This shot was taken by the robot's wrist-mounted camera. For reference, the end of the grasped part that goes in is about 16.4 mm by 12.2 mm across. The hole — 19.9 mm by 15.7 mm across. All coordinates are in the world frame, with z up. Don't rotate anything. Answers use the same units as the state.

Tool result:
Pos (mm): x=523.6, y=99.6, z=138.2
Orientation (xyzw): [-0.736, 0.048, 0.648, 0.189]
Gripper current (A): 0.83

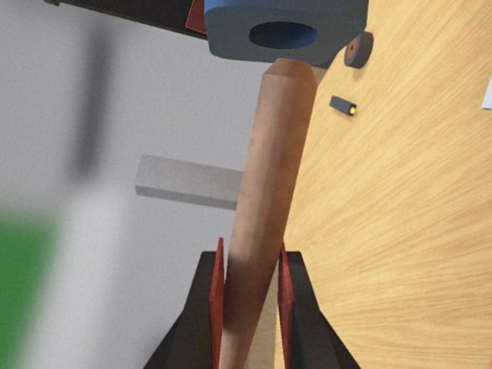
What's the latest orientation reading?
[-0.736, 0.048, 0.648, 0.189]
